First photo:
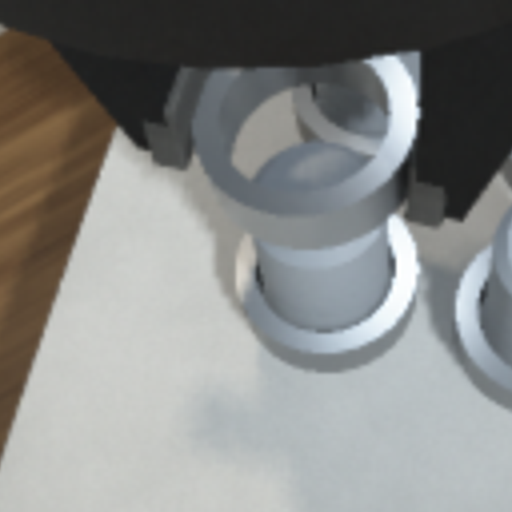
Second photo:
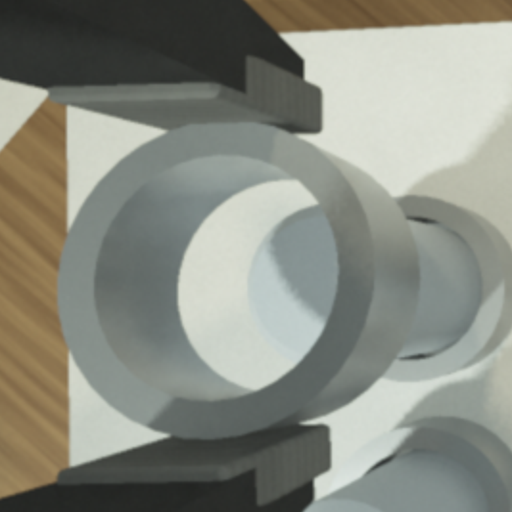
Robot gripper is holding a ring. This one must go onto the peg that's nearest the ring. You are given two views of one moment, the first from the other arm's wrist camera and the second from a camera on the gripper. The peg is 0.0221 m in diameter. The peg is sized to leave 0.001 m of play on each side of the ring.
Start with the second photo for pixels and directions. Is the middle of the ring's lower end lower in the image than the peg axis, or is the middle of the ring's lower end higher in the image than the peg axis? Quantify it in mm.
Higher, 0.1 mm

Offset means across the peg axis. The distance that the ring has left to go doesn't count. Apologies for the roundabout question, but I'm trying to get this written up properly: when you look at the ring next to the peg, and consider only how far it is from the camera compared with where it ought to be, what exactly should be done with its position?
Move it farther from the camera

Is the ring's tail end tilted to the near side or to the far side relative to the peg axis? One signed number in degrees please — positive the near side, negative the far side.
0
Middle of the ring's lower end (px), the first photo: (313,153)
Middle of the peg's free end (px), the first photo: (315,197)
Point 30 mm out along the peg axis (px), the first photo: (300,97)
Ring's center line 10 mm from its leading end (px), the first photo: (304,118)
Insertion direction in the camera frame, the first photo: [0.05, 0.47, 0.88]
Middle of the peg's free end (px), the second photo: (321,286)
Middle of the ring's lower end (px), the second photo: (283,284)
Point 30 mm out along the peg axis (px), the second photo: (130,281)
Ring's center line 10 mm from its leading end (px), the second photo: (222,276)
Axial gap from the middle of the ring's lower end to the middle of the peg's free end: 11.1 mm
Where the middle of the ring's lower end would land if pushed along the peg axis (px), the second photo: (335,285)
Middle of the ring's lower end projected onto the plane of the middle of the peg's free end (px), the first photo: (318,187)

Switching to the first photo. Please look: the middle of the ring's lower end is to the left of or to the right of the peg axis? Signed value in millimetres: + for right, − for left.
0.7

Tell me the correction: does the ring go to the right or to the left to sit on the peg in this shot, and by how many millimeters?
To the left, 0.7 millimeters
